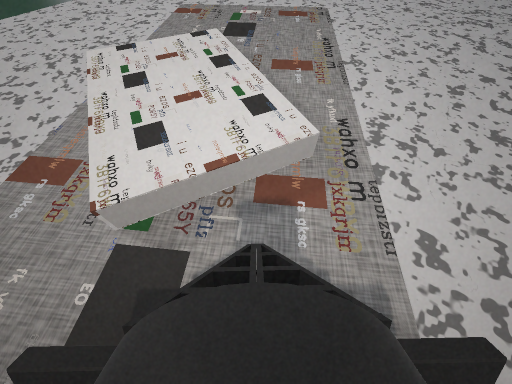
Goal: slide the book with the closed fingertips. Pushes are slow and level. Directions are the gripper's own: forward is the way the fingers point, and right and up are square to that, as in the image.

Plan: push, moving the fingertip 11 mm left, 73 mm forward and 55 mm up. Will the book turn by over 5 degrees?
Yes.

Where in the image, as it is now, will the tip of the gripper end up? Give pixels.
(239, 136)

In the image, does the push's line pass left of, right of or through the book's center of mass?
Right of it

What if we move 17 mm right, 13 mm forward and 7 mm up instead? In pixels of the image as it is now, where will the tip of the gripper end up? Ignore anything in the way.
(286, 227)

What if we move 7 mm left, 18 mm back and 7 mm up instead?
(240, 263)

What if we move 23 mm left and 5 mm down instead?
(213, 261)

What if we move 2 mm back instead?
(256, 254)
